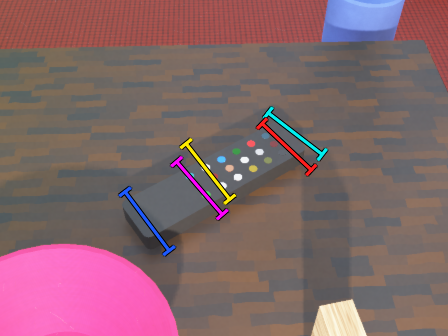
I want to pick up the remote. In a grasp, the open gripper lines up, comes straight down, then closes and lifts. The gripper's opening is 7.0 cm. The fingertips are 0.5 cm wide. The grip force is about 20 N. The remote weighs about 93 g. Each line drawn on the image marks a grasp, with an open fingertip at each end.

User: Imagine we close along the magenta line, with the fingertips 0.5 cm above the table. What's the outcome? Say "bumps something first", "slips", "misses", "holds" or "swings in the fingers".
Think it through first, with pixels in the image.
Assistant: Open fingertips: (176, 161) and (222, 214)
Way in: clear.
The fingers overlap it by 1.3 cm from their tips.
Width at the pads: 4.2 cm
Once gripped, the pads press on it head-on.
Weight: about 93 g
Center of mass: (217, 181), 1.6 cm horizontally from the middle of where it's gripped
The pads can hold that.
Answer: holds
